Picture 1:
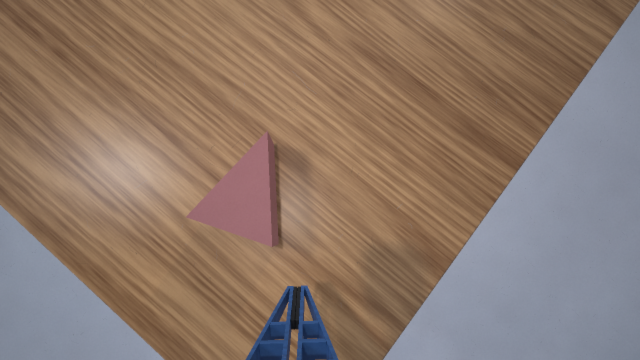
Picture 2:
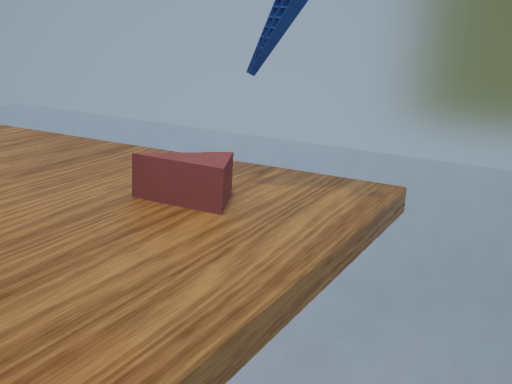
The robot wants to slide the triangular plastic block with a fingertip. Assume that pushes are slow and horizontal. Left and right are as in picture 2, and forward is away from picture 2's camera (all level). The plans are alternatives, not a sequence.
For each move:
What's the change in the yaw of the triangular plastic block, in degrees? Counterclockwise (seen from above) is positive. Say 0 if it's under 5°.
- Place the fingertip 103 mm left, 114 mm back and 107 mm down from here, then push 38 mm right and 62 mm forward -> -49
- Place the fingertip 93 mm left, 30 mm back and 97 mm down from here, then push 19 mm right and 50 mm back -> 48
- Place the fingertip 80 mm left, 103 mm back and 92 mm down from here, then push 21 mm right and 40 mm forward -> -33
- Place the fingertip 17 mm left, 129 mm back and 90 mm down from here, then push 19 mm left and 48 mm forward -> 12
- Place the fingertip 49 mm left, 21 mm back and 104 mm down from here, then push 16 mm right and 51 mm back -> -55
